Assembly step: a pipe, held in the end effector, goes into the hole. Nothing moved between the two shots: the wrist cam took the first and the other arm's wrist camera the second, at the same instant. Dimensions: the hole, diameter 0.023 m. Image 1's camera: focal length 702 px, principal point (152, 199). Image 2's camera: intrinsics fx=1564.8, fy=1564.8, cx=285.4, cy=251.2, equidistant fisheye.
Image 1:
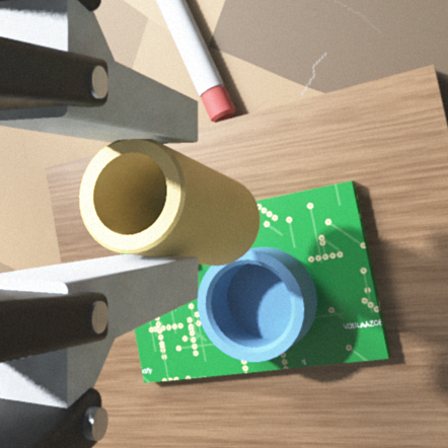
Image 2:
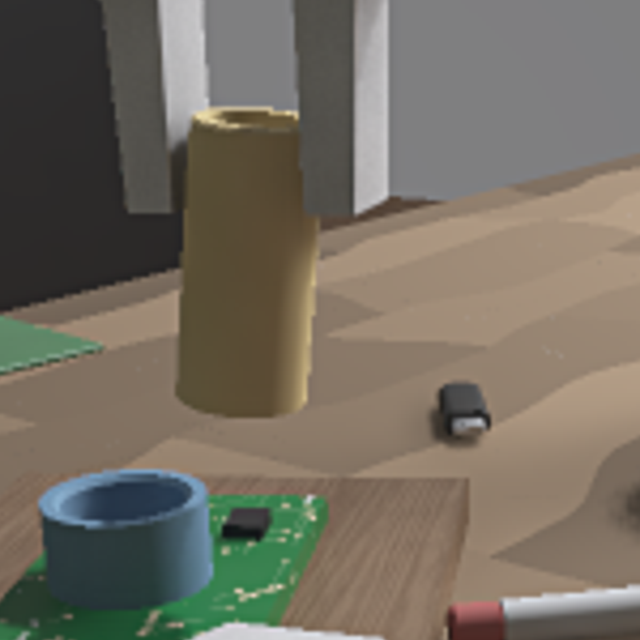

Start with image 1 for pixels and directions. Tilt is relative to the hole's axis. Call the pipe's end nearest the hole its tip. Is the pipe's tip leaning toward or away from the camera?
It's leaning away from the camera.

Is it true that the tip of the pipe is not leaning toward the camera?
Yes

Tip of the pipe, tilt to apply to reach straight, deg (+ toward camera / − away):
2°

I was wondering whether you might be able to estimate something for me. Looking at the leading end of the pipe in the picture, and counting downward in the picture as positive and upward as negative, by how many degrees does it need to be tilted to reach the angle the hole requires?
-7°

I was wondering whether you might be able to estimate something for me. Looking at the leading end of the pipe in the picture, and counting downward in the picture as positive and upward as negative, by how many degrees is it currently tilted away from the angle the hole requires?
+7°

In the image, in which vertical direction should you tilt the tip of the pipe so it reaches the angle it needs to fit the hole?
Up

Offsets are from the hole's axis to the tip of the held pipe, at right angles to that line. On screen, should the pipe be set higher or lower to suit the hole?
lower

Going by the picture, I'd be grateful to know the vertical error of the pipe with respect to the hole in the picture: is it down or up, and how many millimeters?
Up, 23 mm

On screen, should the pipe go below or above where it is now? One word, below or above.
below
